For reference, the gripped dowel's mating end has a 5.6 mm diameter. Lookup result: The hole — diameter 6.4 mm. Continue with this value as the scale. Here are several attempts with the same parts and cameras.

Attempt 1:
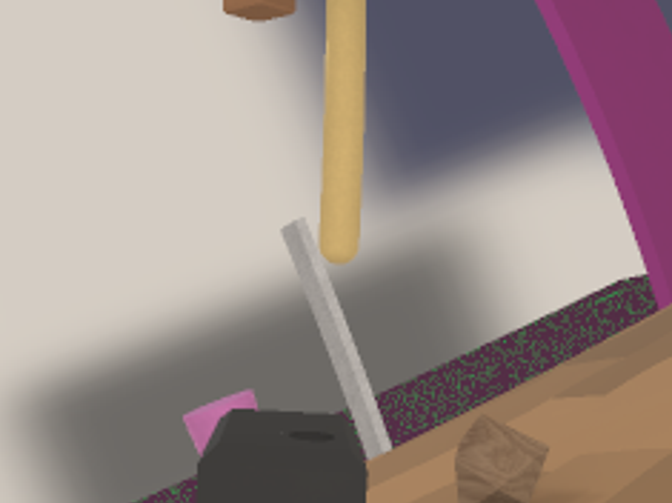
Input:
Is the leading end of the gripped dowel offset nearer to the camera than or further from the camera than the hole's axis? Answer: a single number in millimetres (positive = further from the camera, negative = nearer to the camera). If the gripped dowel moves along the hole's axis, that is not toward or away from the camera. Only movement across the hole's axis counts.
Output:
4.1
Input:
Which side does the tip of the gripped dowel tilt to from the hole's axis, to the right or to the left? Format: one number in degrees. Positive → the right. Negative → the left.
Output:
-1
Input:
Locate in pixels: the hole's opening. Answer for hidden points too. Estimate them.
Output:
(312, 436)
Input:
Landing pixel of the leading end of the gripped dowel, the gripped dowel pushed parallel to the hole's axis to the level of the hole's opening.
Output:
(328, 431)
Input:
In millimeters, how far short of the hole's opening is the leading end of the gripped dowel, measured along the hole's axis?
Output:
23.2 mm

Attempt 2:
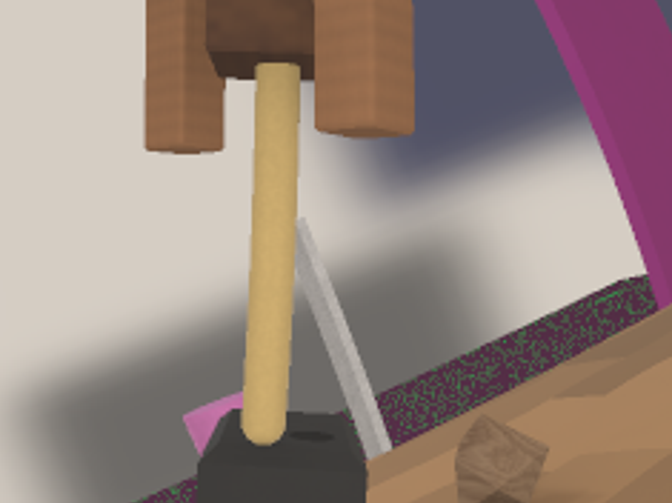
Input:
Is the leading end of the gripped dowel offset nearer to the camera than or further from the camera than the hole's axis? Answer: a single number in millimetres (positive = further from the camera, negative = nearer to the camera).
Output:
-7.8
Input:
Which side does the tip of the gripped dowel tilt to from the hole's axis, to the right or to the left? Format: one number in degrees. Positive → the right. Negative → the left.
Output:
-1
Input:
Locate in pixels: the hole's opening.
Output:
(312, 436)
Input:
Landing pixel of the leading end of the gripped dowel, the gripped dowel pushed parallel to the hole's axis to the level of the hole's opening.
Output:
(262, 445)
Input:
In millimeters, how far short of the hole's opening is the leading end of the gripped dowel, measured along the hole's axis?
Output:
0.2 mm

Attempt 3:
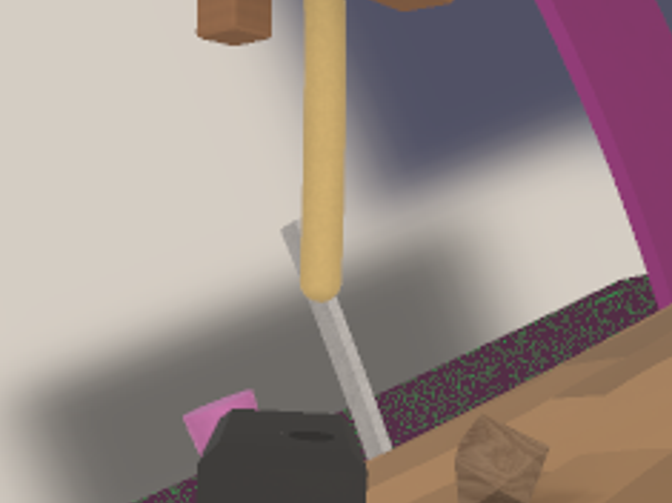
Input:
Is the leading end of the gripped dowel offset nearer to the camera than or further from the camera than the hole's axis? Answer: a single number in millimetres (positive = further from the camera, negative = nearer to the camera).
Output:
0.0
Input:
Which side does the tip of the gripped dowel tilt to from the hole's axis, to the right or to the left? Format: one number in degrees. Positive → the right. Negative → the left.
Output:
0
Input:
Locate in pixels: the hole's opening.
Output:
(312, 436)
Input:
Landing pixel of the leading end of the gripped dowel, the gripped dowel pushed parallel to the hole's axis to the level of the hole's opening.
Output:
(312, 436)
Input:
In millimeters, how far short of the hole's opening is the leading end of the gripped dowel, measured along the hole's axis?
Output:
18.1 mm

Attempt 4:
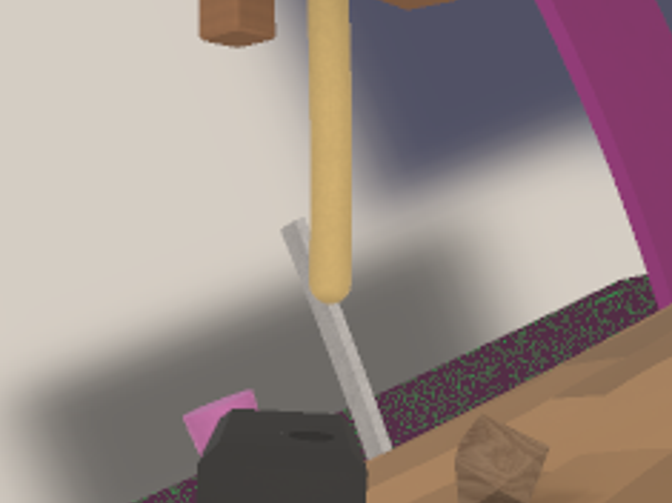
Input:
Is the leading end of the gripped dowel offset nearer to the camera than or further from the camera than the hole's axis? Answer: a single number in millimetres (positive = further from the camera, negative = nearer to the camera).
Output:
-0.7
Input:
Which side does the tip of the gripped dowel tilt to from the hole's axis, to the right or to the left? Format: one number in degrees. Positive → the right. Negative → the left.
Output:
1
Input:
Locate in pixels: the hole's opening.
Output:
(312, 436)
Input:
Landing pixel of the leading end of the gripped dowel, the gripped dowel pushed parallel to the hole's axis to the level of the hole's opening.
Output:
(321, 437)
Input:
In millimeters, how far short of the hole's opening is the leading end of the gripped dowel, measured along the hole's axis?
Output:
18.0 mm

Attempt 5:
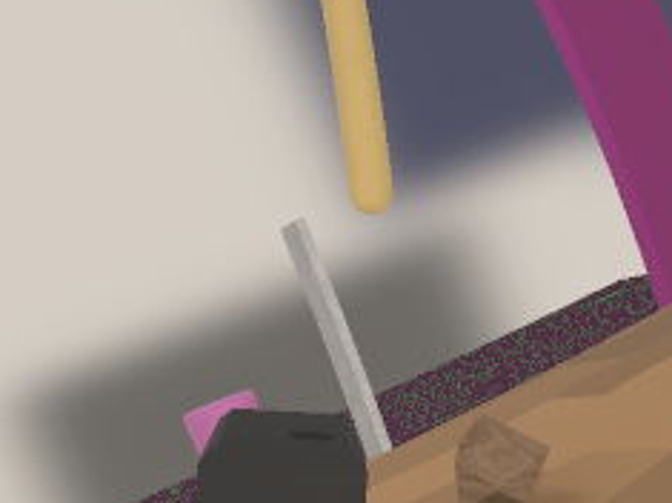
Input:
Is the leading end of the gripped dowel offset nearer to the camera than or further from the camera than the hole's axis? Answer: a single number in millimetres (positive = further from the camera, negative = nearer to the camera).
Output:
-5.2
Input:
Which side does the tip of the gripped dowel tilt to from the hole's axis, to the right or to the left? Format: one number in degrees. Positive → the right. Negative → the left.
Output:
8
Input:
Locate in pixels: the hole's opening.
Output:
(312, 436)
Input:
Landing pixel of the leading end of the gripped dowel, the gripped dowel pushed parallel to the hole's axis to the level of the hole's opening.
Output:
(360, 447)
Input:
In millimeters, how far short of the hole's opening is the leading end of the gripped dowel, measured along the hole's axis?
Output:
29.8 mm

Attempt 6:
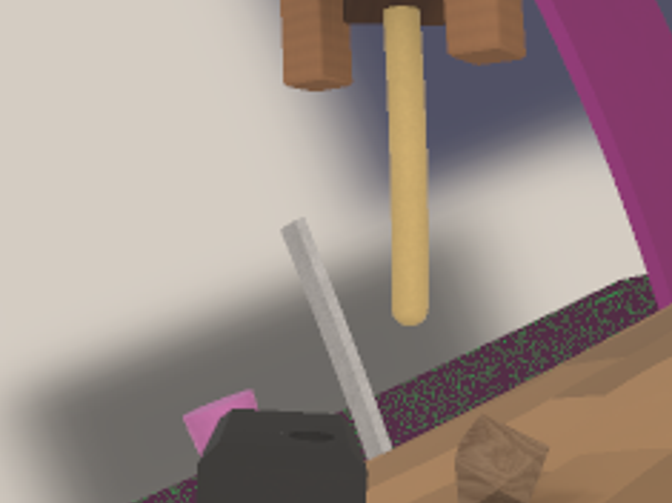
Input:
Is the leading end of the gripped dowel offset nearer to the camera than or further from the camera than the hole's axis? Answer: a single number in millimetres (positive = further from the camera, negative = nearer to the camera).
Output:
15.0
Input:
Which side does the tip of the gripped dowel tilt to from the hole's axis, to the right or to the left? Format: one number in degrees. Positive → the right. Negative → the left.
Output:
2
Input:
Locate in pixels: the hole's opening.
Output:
(312, 436)
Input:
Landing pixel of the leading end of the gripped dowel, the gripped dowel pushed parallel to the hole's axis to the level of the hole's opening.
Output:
(402, 422)
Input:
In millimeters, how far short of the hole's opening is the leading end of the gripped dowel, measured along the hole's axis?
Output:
14.6 mm

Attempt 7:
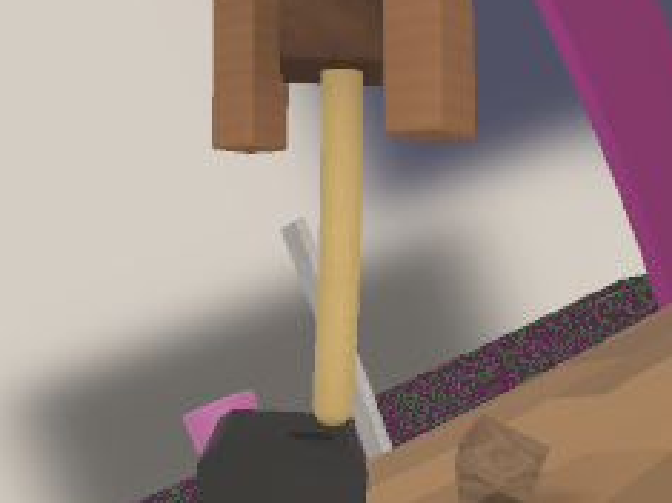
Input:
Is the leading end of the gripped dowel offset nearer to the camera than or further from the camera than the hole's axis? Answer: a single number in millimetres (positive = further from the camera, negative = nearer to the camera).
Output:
0.8
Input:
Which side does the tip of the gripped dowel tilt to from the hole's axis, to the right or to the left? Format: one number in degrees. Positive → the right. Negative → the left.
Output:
0
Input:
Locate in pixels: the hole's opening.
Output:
(312, 436)
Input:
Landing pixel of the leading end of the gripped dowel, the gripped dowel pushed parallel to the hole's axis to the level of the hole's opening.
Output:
(330, 436)
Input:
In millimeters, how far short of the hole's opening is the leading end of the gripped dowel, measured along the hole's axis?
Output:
1.5 mm

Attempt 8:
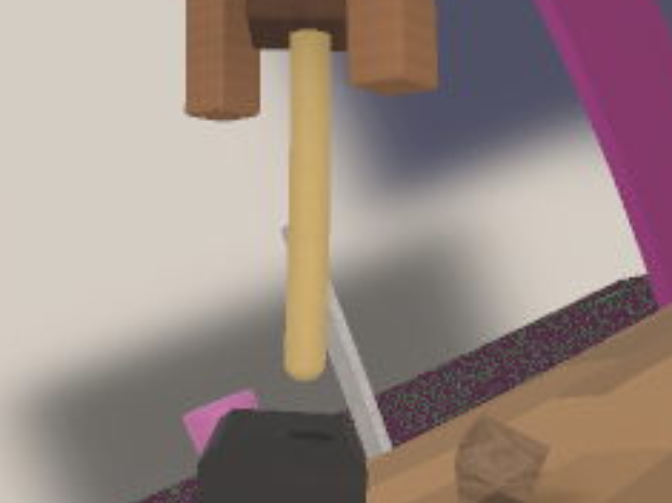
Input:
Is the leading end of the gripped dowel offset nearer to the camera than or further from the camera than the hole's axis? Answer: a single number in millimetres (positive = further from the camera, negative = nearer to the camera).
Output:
1.8
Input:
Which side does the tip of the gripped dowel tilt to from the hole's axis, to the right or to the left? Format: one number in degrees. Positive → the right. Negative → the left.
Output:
1
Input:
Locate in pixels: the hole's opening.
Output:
(312, 436)
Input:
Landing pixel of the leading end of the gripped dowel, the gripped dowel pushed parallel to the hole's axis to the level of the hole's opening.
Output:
(300, 432)
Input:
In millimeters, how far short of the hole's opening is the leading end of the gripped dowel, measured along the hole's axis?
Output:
7.2 mm
